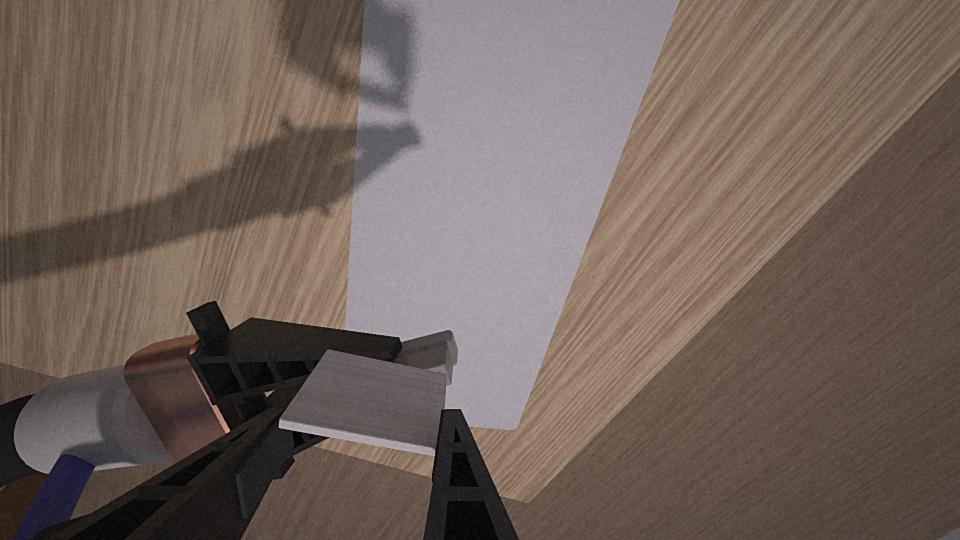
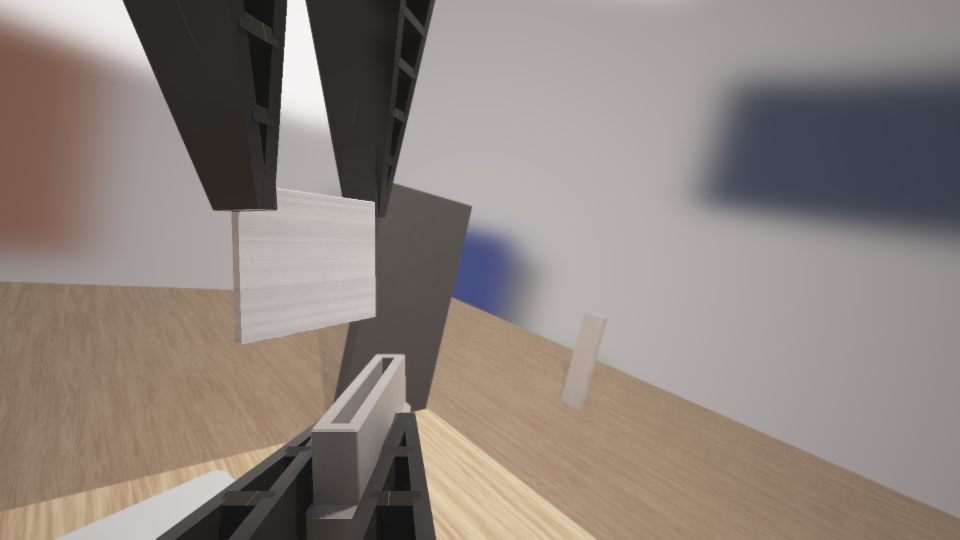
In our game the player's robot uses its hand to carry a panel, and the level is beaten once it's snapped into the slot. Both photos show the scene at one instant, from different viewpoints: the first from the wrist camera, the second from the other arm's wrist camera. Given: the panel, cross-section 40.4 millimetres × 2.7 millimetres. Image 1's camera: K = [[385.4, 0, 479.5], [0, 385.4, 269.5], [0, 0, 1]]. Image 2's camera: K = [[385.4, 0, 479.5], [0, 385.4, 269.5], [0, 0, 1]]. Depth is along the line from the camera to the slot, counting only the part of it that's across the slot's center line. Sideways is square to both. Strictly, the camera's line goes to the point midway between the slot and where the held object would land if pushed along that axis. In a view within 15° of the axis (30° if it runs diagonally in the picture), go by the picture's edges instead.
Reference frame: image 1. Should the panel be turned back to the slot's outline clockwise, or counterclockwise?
counterclockwise
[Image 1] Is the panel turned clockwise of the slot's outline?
Yes.
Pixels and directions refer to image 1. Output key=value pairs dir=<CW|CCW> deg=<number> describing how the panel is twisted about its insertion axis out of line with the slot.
dir=CW deg=30
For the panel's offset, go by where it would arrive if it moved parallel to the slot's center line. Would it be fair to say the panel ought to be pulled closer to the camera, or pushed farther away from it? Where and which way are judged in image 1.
pushed
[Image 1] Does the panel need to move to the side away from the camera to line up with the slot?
Yes
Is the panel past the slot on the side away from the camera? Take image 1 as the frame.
No
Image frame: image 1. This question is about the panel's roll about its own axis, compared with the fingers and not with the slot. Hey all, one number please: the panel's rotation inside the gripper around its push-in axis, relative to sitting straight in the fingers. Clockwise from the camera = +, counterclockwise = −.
14°
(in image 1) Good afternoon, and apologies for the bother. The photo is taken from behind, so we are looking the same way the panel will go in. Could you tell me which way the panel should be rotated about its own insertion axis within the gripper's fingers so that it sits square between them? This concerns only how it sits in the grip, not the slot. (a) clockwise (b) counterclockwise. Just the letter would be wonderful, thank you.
b
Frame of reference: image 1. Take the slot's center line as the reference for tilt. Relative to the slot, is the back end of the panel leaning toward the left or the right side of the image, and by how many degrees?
Toward the right side, 2 degrees
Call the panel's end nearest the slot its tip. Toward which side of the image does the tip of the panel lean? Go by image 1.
Left
